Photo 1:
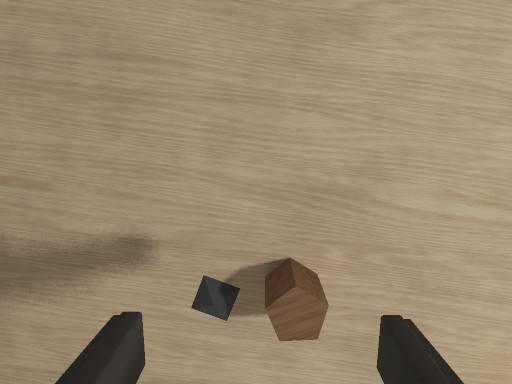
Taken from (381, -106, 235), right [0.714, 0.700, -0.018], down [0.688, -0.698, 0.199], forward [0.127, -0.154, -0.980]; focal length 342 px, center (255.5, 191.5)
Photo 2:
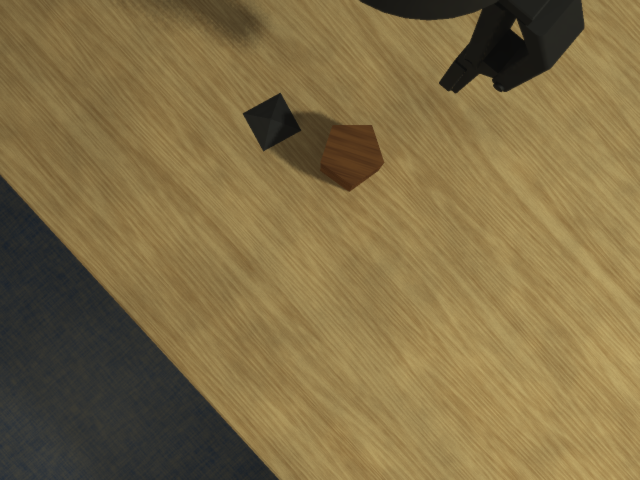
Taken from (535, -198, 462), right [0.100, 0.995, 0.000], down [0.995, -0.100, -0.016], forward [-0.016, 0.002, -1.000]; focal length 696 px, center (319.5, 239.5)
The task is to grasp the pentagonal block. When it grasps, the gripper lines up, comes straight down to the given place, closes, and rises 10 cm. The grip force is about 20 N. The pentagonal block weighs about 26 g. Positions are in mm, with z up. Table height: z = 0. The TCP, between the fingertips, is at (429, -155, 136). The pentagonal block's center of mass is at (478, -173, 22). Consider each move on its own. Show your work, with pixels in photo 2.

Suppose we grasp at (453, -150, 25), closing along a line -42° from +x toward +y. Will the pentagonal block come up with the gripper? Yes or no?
Open fingertips: (348, 160) and (418, 65)
Their height above the table: 25 mm
Way in: a finger hits the pentagonal block at (355, 173).
Answer: No

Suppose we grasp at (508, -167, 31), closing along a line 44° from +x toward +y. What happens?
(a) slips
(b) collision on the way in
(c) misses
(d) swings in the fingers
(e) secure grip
Open fingertips: (319, 163) and (412, 241)
Their height above the table: 31 mm
Way in: a finger hits the pentagonal block at (328, 149).
Answer: b

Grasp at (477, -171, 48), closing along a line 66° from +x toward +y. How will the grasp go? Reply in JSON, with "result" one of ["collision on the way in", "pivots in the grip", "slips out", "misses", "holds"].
Open fingertips: (296, 129) and (416, 168)
Their height above the table: 48 mm
Way in: clear.
Between the pads: nothing. They close 4 mm short of it.
Answer: {"result": "misses"}

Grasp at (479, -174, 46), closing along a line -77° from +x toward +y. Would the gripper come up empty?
Open fingertips: (291, 173) and (410, 133)
Their height above the table: 46 mm
Way in: clear.
Between the pads: nothing. They close 2 mm short of it.
Answer: Yes

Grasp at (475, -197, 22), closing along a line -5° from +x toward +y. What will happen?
Open fingertips: (312, 97) and (313, 215)
Their height above the table: 22 mm
Way in: clear.
The fingers overlap it by 22 mm from their tips.
They only catch its edge, so the first finger pushes it aside.
Answer: A finger catches its edge, and pushes it aside.
